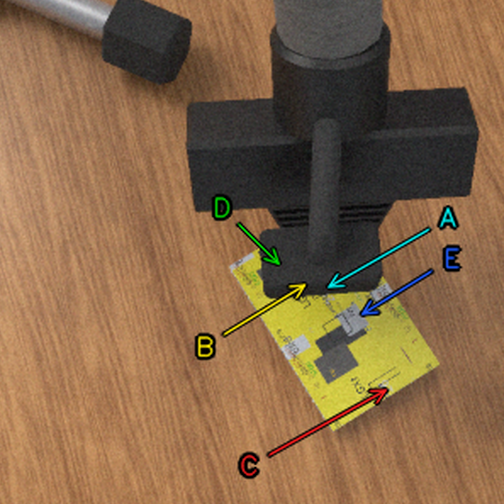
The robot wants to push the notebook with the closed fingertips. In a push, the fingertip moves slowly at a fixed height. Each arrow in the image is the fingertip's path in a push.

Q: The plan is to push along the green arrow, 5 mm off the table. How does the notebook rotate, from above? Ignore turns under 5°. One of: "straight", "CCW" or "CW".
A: straight
